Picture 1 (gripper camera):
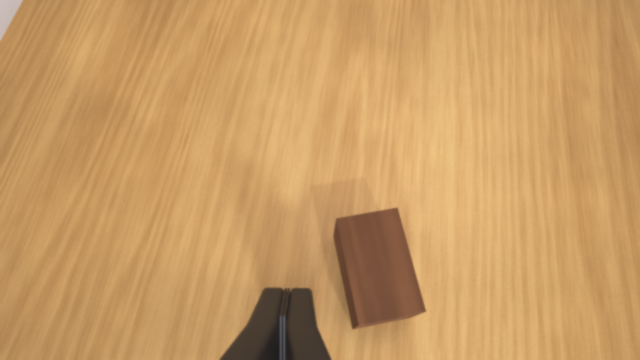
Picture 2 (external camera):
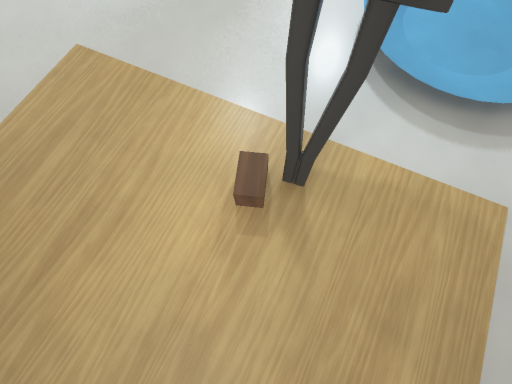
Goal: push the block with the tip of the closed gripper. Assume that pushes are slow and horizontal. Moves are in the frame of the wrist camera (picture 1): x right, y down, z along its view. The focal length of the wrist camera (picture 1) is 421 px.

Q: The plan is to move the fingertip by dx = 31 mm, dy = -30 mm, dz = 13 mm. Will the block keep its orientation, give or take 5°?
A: No.

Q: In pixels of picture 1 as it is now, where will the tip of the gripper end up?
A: (368, 226)
